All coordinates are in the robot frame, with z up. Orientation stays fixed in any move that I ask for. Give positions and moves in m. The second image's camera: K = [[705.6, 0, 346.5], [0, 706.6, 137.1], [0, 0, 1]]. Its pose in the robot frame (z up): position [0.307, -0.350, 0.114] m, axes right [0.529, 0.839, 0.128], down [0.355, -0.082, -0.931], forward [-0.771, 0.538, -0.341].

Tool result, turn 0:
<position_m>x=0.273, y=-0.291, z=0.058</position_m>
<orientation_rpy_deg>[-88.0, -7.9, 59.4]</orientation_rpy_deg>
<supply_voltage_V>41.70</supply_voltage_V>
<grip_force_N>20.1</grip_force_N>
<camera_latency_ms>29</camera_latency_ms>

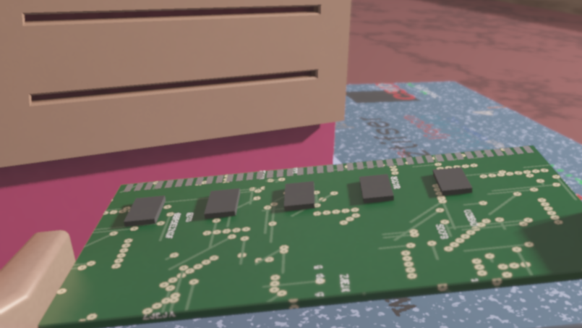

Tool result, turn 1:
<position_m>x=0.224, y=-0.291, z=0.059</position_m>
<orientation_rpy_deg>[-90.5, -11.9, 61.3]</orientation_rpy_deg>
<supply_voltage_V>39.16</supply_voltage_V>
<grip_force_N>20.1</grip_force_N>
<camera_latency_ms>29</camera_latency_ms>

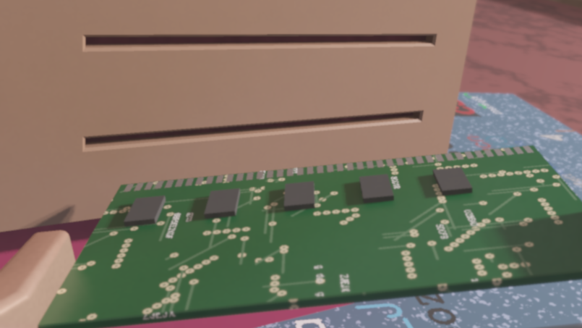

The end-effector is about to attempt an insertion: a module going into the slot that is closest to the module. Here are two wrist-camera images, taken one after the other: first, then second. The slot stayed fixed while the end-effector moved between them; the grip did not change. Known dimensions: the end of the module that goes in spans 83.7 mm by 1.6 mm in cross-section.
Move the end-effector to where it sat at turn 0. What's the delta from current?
x=0.049, y=0.000, z=-0.001
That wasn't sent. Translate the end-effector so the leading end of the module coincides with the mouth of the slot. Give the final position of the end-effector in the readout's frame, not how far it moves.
x=0.201, y=-0.291, z=0.059
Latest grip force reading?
20.1 N
